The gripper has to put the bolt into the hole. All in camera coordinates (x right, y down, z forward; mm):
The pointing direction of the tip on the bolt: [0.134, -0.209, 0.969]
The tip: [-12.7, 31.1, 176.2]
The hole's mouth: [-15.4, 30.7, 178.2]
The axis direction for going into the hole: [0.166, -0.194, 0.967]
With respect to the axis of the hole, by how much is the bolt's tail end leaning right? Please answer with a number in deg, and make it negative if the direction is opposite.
+2
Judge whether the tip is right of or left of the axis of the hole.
right
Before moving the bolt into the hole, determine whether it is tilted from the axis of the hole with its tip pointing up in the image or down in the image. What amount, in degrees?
1° up
